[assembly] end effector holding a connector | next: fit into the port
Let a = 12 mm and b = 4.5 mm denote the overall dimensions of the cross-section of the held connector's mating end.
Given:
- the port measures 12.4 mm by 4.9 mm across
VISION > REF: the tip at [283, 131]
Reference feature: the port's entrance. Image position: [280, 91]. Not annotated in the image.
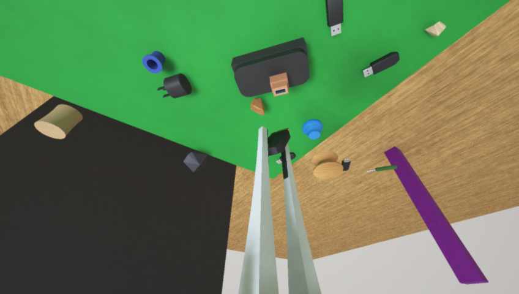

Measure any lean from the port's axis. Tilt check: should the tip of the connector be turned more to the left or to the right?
left

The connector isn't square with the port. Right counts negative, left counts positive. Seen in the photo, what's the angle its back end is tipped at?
16°

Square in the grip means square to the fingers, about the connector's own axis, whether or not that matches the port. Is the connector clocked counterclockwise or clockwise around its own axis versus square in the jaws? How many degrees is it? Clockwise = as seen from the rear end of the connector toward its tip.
Clockwise, 20°

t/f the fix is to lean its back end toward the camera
false

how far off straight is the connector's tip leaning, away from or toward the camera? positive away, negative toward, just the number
+24°

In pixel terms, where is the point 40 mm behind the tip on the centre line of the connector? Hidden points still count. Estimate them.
[272, 148]

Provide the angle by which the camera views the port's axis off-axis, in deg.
32°

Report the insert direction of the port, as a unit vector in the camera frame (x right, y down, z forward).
[0.00, -0.73, 0.68]

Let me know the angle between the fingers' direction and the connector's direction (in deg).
29°

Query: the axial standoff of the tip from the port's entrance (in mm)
68.5 mm

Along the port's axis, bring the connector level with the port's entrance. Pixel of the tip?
[279, 92]

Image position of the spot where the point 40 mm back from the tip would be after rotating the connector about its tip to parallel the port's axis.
[287, 164]
